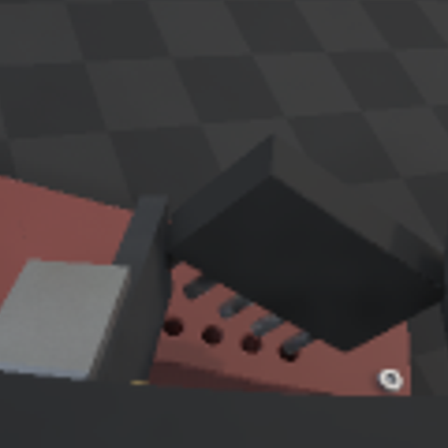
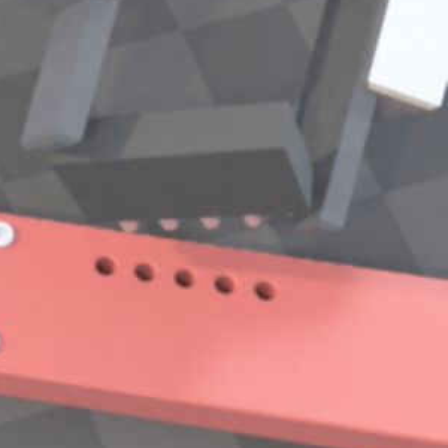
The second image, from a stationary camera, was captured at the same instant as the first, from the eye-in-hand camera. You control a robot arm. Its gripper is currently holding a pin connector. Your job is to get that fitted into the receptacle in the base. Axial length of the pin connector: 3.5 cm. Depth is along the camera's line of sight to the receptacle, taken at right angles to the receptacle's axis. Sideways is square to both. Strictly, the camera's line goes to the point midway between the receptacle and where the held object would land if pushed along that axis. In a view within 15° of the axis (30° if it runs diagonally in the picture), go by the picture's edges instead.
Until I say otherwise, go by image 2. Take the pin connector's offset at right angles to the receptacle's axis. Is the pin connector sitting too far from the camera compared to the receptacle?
Yes
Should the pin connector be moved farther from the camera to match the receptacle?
No
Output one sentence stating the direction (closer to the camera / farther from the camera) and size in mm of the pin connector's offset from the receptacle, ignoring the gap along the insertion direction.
The pin connector is 5.0 mm farther from the camera.
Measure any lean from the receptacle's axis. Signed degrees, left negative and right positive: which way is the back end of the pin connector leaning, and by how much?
-23°
